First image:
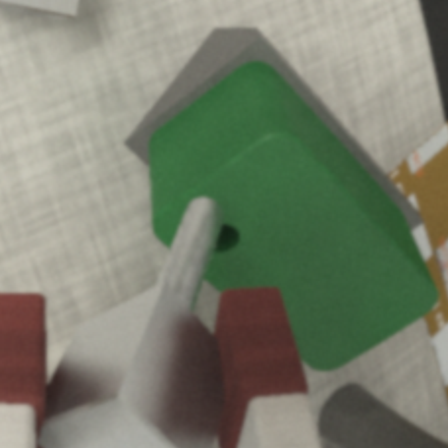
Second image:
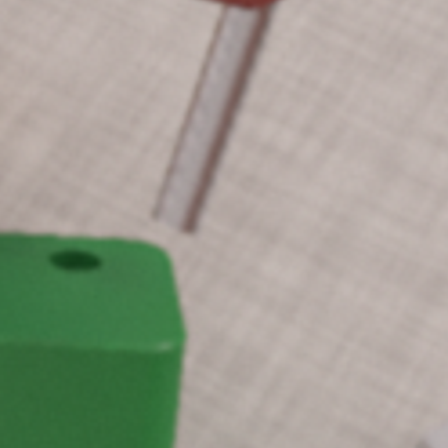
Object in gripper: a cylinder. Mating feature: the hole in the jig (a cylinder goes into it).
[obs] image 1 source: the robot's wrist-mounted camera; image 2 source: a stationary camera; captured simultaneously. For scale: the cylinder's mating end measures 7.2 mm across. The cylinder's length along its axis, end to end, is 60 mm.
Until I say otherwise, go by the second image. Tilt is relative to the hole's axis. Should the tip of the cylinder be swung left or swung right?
It should be swung right.

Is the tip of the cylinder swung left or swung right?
It's swung left.

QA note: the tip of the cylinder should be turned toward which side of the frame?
Right

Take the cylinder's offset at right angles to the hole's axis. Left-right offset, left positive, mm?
-13 mm

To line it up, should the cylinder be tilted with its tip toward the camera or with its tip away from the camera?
Tilt it 10° with its tip away from the camera.

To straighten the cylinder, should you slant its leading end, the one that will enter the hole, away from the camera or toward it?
away

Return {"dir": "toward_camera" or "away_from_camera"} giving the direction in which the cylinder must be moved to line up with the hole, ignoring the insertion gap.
{"dir": "away_from_camera"}

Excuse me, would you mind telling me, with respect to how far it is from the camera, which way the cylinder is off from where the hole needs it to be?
Too near the camera

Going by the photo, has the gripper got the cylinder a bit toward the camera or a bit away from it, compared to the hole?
A bit toward the camera, 4 mm.
